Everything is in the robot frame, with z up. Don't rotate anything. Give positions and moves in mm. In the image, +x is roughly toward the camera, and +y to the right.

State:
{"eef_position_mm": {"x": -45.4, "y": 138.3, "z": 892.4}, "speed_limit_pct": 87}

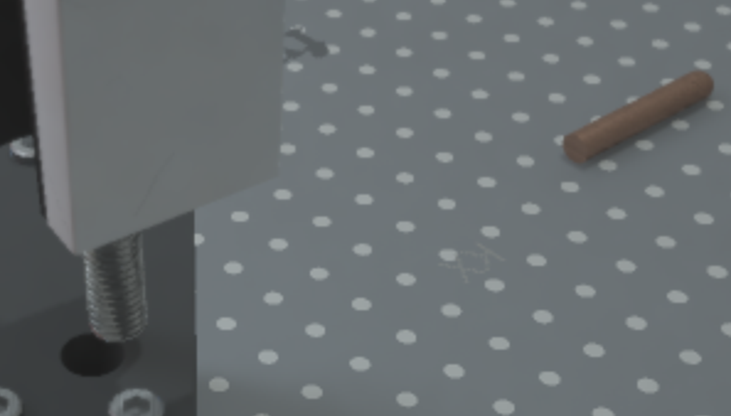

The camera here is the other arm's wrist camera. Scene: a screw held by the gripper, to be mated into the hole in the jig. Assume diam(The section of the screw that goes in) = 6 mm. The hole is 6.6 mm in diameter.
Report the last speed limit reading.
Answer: 87%

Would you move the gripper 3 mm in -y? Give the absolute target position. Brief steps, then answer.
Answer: Now at {"x": -45.4, "y": 138.3, "z": 892.4}
Move by {"x": 0.0, "y": -3.0, "z": 0.0}
x: -45.4 + 0.0 = -45.4
y: 138.3 - 3.0 = 135.3
z: 892.4 + 0.0 = 892.4
=> {"x": -45.4, "y": 135.3, "z": 892.4}
